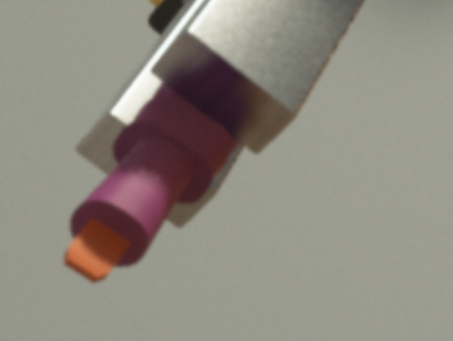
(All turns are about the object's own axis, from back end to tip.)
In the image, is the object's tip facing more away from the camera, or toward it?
Toward

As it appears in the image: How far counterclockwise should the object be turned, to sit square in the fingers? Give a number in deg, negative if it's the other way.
-8

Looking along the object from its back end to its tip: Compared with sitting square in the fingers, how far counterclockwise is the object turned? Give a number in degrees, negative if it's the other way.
-8
